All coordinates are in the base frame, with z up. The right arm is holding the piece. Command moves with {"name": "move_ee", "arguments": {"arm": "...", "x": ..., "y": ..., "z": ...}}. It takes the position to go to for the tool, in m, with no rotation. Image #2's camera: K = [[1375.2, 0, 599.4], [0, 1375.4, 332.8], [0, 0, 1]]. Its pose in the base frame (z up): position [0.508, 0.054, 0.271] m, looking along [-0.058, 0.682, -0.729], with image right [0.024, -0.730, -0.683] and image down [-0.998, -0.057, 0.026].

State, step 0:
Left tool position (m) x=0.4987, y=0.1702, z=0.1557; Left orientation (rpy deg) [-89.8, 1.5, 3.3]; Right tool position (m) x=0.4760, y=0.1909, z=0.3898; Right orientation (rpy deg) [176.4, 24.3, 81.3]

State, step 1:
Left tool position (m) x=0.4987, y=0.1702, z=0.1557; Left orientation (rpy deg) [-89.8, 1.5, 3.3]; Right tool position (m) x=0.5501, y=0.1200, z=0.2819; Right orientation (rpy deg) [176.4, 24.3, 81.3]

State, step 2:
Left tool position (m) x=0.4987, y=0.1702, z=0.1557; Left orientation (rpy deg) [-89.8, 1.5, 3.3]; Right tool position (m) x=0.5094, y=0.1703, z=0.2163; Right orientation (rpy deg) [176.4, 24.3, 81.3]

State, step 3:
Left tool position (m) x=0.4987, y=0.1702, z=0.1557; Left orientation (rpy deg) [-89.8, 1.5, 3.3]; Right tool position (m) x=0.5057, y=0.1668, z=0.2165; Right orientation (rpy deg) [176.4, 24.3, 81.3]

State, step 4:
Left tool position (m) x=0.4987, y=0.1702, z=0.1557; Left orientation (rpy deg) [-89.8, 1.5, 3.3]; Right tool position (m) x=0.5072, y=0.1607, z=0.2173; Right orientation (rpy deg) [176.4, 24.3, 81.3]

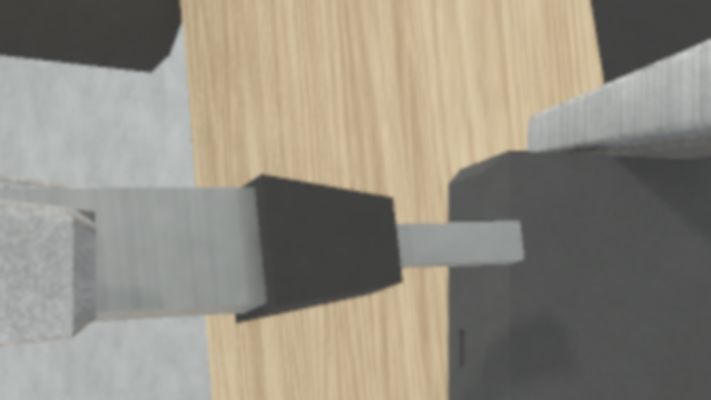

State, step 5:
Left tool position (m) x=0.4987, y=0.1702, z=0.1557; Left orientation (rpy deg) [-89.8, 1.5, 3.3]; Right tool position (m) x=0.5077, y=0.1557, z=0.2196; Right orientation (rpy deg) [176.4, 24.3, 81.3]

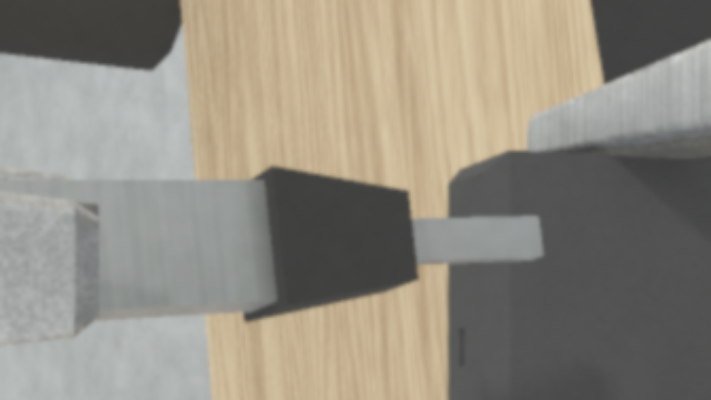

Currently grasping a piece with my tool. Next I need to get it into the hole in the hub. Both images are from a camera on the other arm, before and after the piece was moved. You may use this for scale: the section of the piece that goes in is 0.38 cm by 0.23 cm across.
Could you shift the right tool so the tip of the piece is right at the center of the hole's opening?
{"name": "move_ee", "arguments": {"arm": "right", "x": 0.4953, "y": 0.1788, "z": 0.2085}}
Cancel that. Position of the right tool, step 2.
x=0.5094, y=0.1703, z=0.2163
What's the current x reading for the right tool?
0.5077
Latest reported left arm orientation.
[-89.8, 1.5, 3.3]
